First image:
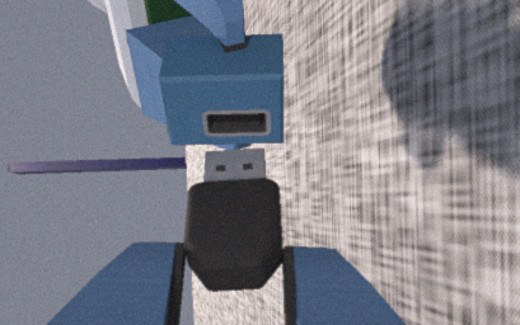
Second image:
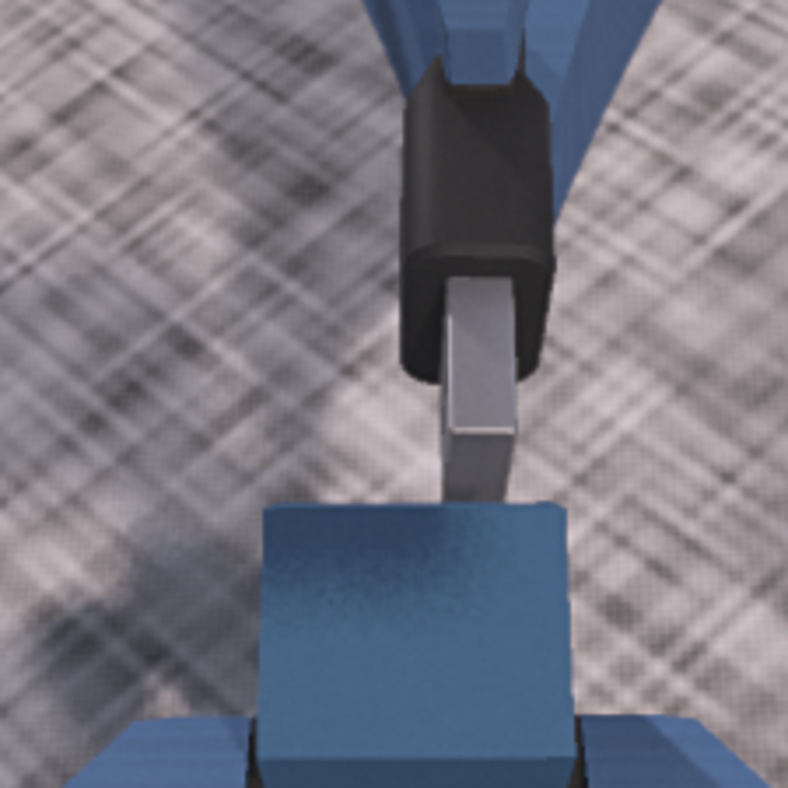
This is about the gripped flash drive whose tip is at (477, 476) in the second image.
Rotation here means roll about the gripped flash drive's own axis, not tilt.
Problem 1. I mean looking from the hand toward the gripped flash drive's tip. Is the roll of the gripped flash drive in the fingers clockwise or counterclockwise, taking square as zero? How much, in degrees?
Counterclockwise, 6.7°
